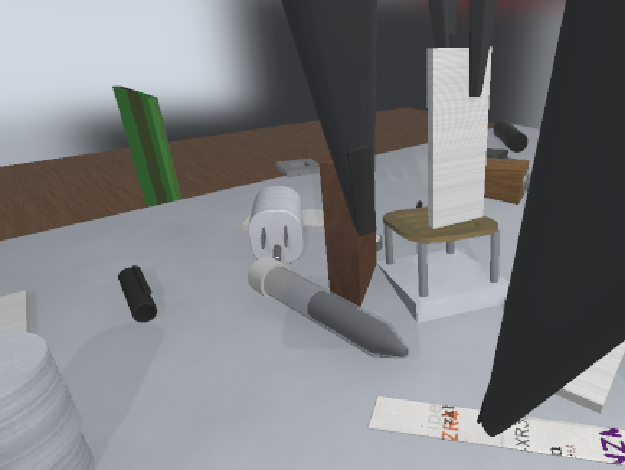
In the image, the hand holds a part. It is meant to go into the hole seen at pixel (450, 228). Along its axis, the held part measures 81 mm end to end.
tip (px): (456, 221)
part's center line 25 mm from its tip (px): (457, 173)
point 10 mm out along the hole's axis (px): (450, 209)
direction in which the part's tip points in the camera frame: [0.02, 0.90, 0.43]
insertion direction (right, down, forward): [0.04, 0.94, 0.34]
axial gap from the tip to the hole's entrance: 5.1 mm
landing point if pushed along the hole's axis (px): (456, 231)
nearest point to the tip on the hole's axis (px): (450, 218)

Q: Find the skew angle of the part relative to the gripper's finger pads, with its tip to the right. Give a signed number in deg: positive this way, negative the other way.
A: -4

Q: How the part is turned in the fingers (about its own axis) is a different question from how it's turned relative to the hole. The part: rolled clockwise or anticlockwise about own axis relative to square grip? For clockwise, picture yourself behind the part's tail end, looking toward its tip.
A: clockwise

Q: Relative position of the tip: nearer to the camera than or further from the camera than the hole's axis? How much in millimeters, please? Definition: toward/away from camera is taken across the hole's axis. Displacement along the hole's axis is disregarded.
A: Hard to tell from this view: probably between 12.0 mm nearer and 0.0 mm. A closer look or another angle would help.

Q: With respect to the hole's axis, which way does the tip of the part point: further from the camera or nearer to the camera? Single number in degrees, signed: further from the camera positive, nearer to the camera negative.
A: 6

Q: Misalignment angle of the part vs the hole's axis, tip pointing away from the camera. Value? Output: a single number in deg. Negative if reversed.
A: 6
